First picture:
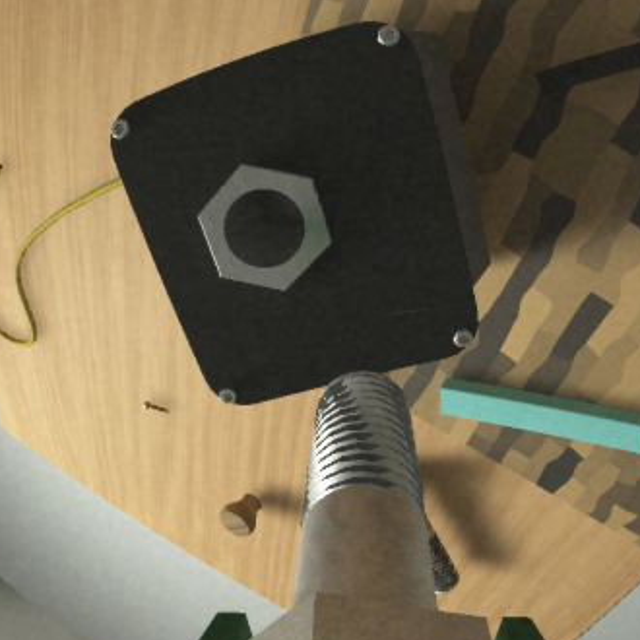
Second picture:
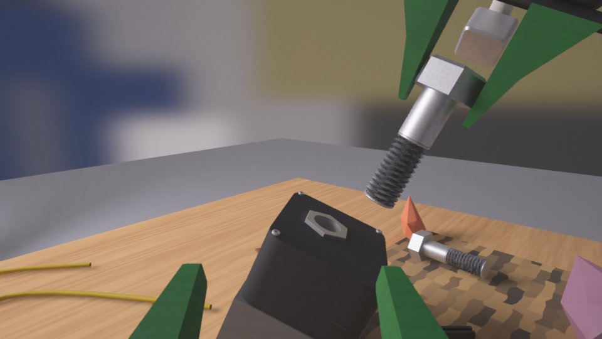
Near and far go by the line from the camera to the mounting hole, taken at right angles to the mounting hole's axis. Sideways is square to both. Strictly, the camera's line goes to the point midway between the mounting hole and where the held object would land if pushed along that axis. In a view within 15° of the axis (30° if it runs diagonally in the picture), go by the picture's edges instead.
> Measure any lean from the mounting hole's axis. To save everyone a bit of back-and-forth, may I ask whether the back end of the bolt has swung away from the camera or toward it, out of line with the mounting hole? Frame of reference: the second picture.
Away
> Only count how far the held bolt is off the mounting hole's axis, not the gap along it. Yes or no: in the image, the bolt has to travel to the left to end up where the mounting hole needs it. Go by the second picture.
Yes
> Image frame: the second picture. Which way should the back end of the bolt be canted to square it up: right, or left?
It should be canted left.
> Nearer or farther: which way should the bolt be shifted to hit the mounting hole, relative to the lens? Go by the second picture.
Farther
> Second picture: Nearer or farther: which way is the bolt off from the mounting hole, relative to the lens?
Nearer
